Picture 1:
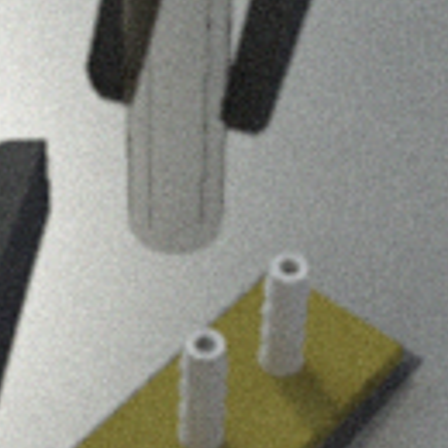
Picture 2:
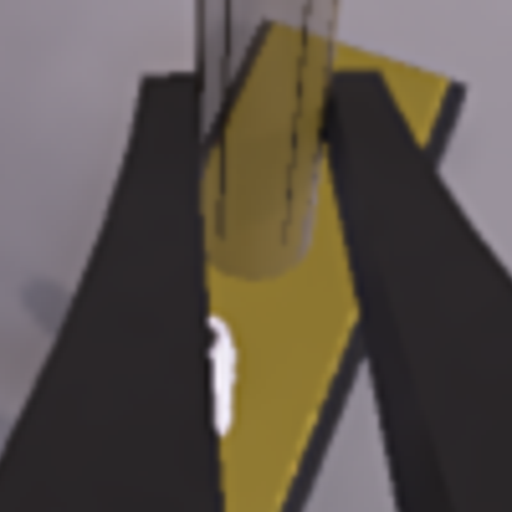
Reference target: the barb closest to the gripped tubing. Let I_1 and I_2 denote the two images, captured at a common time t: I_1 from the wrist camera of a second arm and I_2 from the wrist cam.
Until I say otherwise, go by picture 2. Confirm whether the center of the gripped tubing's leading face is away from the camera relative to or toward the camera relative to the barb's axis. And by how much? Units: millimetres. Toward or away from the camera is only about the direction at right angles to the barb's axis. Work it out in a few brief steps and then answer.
Picture 2: leading end at (252, 229), barb at (204, 336)
Picture 1: leading end at (175, 220), barb at (205, 344)
Let g be the gap along the axis, d the offset away from picture 2's camera, and s the offset to the right in picture 2
s ≈ 4.6 mm
In picture 2 it looks 11.2 mm out along the axis: 0.45 g + 0.89 d - 0.02 s = 11.2
In picture 1 it looks 15.9 mm out along the axis: 0.63 g - 0.73 d + 0.26 s = 15.9
Solving: g = 24.0 mm, d = 0.6 mm
Final answer: away, 0.6 mm

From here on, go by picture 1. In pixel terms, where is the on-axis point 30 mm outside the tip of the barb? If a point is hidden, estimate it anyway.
(210, 196)

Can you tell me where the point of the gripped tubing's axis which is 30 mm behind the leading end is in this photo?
(178, 46)

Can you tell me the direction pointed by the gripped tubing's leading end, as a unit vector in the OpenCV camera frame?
[-0.05, 0.69, 0.72]

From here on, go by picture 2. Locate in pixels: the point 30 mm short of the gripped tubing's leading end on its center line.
(263, 61)

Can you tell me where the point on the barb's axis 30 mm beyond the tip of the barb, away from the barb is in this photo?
(208, 201)

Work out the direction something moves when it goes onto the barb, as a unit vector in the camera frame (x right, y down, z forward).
[0.01, 0.54, 0.84]

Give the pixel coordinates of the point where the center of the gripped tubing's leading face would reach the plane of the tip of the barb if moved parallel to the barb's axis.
(245, 334)

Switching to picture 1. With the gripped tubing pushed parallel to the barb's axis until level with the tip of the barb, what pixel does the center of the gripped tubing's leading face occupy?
(173, 337)
